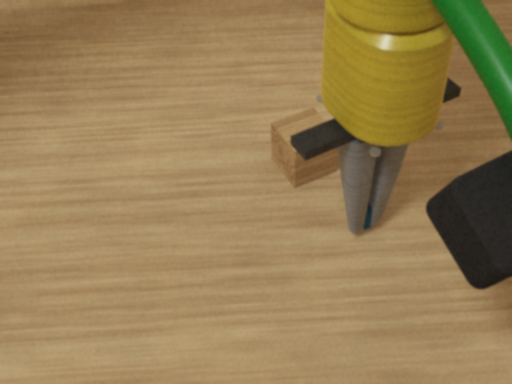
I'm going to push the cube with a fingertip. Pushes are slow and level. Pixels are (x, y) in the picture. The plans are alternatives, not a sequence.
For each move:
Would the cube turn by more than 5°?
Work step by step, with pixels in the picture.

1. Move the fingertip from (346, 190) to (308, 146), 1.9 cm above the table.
Center of mass: (304, 147)
The line of the push goes through the center of mass.
That leaves almost no lever to turn it.
Answer: No

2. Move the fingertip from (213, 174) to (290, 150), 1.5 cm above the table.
Center of mass: (304, 147)
Looking along the push, its line passes 0.1 cm left of the center of mass.
That leaves almost no lever to turn it.
Answer: No

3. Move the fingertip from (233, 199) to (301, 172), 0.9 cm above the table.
Center of mass: (304, 147)
Looking along the push, its line passes 1.2 cm right of the center of mass.
Pushing on the right turns it counterclockwise.
Answer: Yes

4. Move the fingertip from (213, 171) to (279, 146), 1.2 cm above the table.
Center of mass: (304, 147)
Looking along the push, its line passes 1.0 cm left of the center of mass.
Pushing on the left turns it clockwise.
Answer: Yes

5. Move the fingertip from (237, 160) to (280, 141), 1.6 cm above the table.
Center of mass: (304, 147)
Looking along the push, its line passes 1.0 cm left of the center of mass.
Pushing on the left turns it clockwise.
Answer: Yes

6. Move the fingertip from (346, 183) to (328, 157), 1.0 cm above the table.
Center of mass: (304, 147)
Looking along the push, its line passes 1.1 cm right of the center of mass.
Pushing on the right turns it counterclockwise.
Answer: Yes
